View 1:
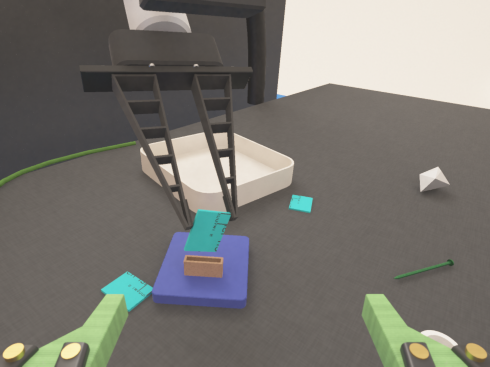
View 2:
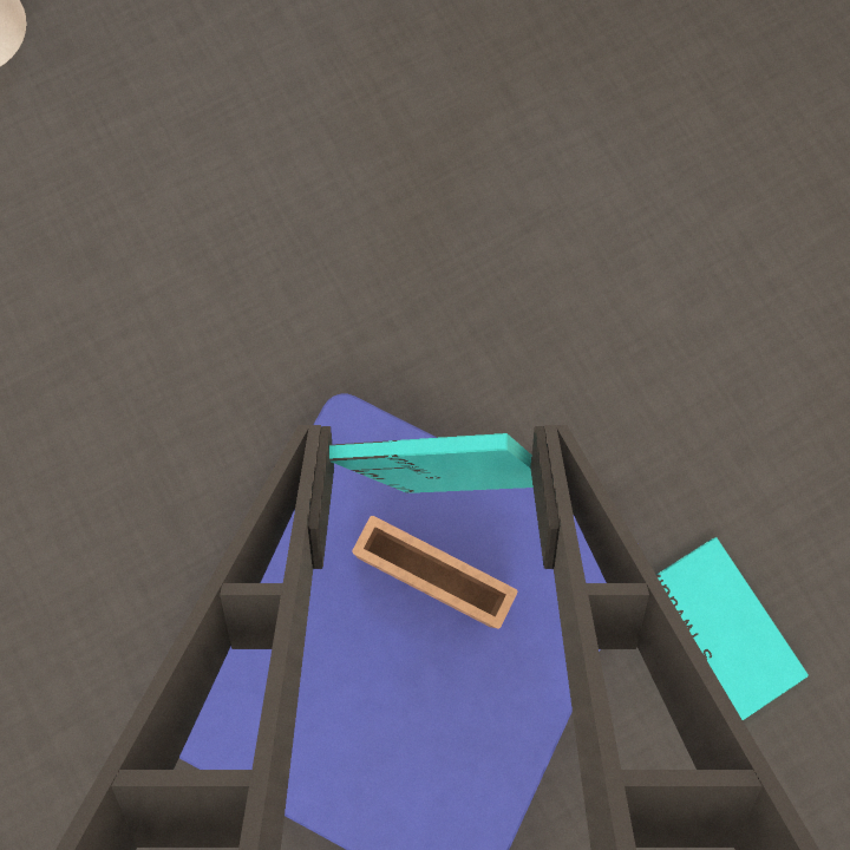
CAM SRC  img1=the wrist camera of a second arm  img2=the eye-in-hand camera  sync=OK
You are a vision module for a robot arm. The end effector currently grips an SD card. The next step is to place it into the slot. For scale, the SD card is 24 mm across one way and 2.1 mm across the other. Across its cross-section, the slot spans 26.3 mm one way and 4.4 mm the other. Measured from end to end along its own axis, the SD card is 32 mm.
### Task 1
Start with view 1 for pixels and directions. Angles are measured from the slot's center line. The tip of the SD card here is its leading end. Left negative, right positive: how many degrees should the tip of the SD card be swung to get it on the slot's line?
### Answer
18°

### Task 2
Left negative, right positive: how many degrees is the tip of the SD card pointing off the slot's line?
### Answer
-18°

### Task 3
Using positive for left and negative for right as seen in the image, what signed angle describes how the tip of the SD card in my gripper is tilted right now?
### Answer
18°

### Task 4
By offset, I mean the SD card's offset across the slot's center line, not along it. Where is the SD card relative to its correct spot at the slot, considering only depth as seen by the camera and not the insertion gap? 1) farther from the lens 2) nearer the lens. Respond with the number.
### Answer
2

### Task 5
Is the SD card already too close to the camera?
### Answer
Yes

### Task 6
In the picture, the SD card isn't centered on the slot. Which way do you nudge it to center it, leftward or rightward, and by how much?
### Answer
Rightward, 2.2 mm

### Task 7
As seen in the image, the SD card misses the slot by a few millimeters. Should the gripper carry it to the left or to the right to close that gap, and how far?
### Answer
To the right, 2.2 mm

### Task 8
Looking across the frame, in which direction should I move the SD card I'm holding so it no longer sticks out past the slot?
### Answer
To the right.

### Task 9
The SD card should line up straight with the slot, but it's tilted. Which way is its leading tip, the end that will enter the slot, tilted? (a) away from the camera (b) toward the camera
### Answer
b

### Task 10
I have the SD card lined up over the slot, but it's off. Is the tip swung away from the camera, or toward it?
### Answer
Toward the camera.

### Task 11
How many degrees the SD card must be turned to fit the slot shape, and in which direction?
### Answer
27° clockwise
